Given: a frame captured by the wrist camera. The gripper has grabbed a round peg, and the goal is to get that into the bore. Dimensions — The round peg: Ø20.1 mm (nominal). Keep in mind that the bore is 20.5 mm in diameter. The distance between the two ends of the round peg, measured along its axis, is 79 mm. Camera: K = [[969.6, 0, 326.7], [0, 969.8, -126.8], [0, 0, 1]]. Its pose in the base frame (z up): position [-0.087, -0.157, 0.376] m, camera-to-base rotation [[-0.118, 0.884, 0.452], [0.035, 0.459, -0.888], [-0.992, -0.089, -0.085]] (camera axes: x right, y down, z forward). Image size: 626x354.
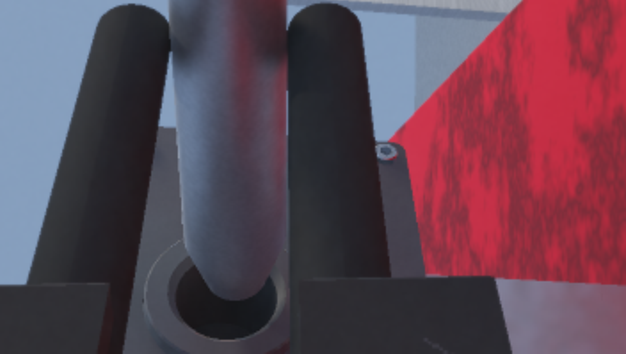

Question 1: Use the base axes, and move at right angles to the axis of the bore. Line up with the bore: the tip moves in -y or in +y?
+y
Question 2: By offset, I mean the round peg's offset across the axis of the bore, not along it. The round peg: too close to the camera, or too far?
Too far
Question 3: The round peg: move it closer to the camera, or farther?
Closer
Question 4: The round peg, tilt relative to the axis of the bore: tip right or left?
right
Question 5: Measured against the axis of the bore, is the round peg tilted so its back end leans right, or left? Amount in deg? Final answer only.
5° left
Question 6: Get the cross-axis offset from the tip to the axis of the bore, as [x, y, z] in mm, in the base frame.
[-0.1, 2.8, 1.6]
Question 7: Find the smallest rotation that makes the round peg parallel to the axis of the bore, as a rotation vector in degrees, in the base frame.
[0, -6, 3]
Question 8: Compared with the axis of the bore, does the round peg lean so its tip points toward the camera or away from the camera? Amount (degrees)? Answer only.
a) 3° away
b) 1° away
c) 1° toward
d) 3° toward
a
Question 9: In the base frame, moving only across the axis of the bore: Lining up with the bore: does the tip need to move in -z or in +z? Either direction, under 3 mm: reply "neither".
neither
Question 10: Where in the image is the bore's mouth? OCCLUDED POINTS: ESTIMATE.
(227, 290)
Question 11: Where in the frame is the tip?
(236, 274)
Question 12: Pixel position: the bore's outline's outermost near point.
(222, 334)
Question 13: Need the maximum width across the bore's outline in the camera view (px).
102
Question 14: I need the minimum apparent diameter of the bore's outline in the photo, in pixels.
83
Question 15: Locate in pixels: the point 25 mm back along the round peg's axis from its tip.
(233, 184)
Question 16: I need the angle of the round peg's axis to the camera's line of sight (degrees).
39
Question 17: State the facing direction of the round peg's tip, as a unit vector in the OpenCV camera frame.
[-0.02, 0.88, 0.47]
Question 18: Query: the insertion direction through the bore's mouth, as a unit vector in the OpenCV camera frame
[-0.12, 0.90, 0.42]
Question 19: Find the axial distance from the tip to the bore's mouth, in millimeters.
1.4
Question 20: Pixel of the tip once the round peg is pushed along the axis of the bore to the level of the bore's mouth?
(236, 279)
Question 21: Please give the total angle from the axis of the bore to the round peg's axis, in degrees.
6
